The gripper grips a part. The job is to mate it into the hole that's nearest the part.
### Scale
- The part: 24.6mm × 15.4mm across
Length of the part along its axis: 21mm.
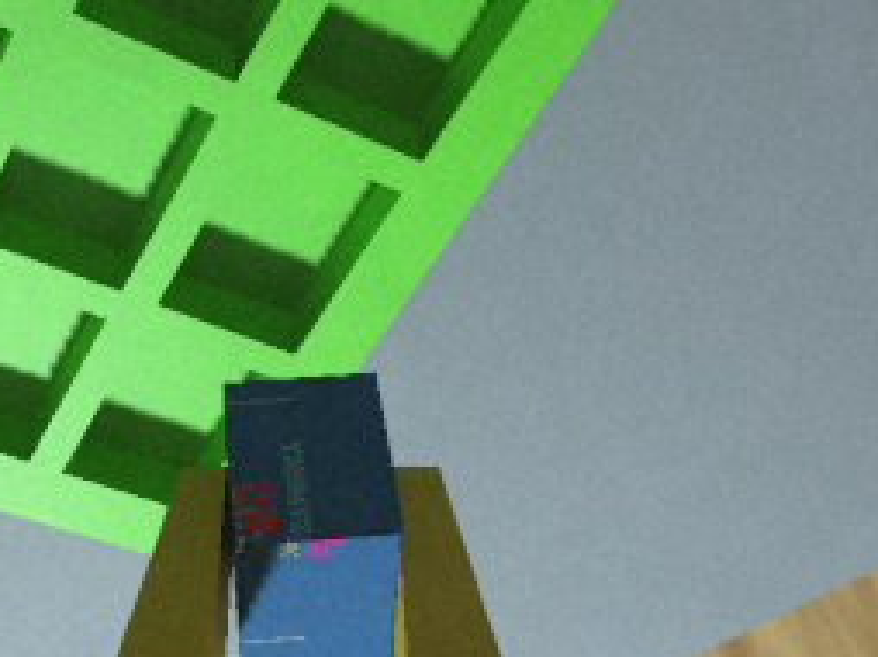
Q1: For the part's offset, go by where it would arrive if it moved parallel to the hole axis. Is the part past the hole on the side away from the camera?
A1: No
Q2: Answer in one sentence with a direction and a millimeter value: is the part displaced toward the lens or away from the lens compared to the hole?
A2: It is displaced 4.6 mm toward the lens.
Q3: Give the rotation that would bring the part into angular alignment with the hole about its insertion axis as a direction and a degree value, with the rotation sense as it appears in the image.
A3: clockwise 27 deg
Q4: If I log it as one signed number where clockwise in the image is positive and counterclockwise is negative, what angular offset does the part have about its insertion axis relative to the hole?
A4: -27°
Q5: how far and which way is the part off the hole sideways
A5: 1.4 mm right
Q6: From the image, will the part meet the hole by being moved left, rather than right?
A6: Yes
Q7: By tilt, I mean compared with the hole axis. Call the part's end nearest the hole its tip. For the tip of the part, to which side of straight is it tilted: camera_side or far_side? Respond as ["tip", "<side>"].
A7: ["tip", "camera_side"]
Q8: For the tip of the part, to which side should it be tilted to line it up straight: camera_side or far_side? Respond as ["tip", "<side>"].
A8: ["tip", "far_side"]
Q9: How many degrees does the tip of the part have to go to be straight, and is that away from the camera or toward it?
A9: 4°, away from the camera
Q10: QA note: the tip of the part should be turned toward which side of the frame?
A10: Right
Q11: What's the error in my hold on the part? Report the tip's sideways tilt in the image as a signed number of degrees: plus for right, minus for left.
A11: -3°
